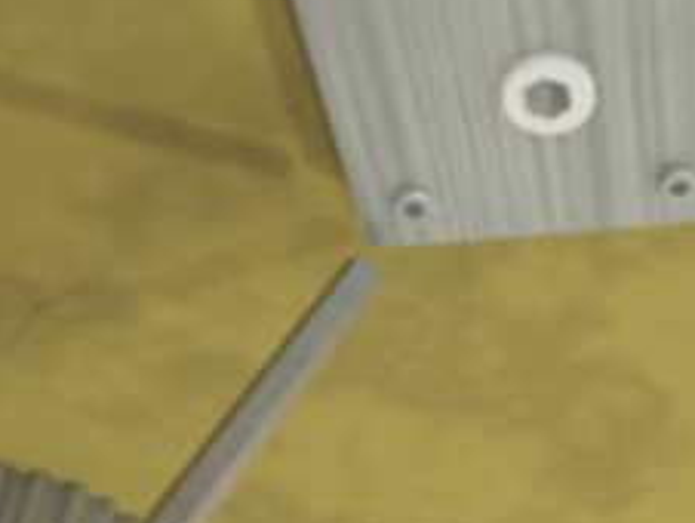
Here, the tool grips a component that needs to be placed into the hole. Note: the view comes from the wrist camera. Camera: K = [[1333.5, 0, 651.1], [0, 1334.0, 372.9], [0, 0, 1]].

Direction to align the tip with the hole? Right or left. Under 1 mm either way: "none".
right
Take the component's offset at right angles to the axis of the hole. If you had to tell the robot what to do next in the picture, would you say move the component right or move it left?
I'd say move it right.
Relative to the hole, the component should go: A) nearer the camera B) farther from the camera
A
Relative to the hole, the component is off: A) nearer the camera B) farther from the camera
B
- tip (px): (366, 270)
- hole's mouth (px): (546, 99)
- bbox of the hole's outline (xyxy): [521, 77, 571, 120]
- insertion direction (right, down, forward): [-0.05, -0.75, 0.66]
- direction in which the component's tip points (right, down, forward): [0.36, -0.70, 0.62]
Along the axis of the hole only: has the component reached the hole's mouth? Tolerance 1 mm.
yes
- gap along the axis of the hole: 0.8 mm
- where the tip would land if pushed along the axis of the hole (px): (366, 264)
